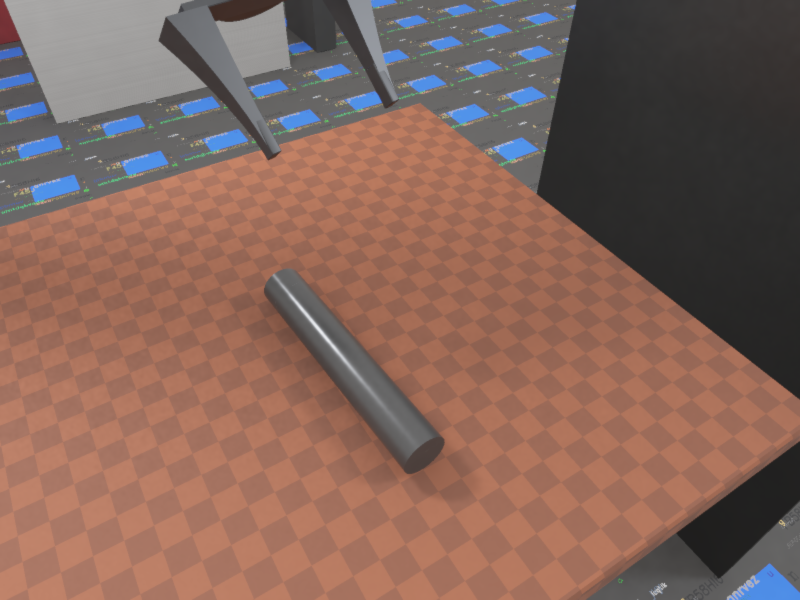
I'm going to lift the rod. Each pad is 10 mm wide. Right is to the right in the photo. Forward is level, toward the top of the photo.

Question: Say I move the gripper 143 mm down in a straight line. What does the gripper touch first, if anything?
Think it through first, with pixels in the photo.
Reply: Path of the gripper's tip: (336, 128) to (347, 281)
Height above the table: 146 mm to 3 mm
After 110 mm, a finger hits the rod at (290, 282).
Answer: The rod
